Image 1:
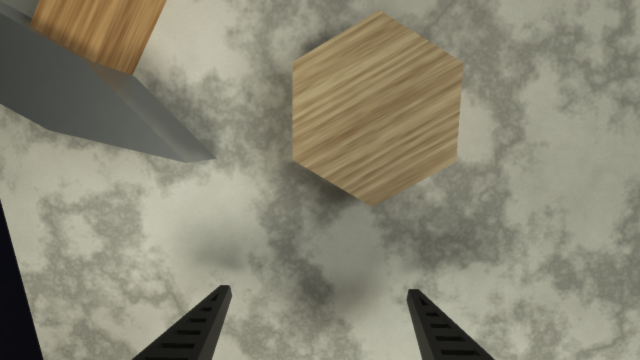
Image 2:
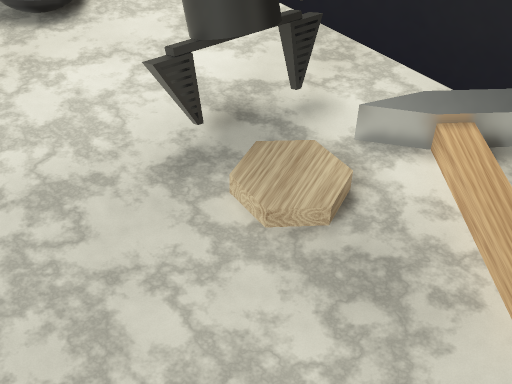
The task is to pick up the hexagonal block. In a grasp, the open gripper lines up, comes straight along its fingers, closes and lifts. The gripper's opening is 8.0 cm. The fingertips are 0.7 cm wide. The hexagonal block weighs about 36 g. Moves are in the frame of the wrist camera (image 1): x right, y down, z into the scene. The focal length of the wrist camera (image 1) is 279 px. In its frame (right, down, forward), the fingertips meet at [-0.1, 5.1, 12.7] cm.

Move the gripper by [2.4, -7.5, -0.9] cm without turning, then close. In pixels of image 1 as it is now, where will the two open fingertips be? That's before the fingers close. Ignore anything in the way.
[280, 123] and [470, 125]

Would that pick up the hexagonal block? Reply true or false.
true
